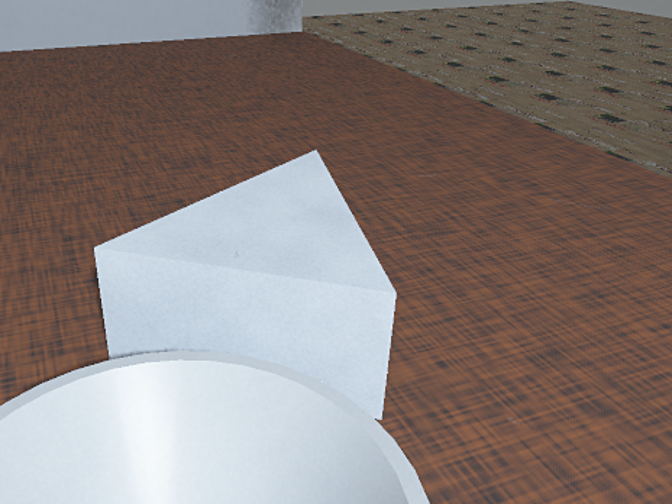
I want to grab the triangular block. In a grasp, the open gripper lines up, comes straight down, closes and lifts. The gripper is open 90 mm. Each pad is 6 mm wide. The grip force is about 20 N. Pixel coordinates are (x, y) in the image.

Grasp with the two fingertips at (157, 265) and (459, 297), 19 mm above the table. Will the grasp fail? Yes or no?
No
